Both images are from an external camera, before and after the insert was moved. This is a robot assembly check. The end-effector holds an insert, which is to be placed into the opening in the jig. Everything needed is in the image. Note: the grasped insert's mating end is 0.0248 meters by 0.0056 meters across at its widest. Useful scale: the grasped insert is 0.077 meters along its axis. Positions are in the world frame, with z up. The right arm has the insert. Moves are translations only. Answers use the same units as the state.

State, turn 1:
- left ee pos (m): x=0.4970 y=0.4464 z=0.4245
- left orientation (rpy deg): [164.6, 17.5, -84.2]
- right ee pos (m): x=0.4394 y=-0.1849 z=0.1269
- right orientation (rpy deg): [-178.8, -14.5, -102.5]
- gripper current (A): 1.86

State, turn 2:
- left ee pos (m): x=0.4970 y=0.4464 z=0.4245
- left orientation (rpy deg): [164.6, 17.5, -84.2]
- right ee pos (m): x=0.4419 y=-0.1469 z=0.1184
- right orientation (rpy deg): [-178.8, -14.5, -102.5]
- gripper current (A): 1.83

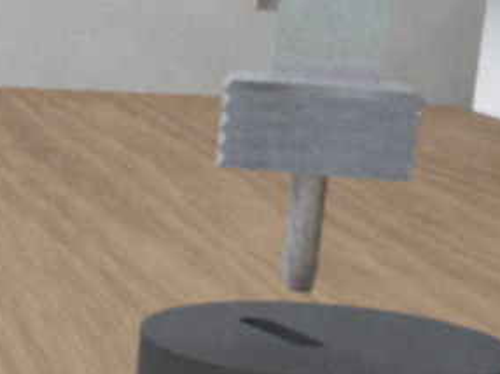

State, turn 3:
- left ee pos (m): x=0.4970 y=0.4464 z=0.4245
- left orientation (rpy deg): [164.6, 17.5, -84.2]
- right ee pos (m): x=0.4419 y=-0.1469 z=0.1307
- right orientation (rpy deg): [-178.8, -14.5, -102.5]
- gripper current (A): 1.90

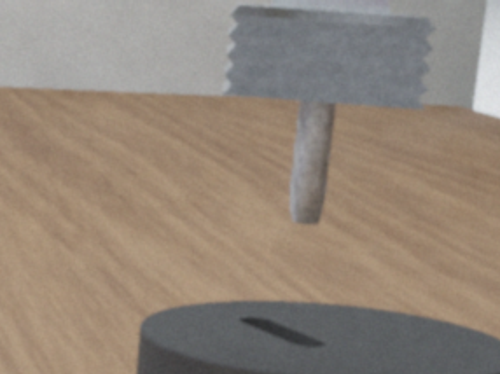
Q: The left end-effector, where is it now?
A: x=0.4970 y=0.4464 z=0.4245
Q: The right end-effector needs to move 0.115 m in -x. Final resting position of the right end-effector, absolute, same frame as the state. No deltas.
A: x=0.3269 y=-0.1469 z=0.1307
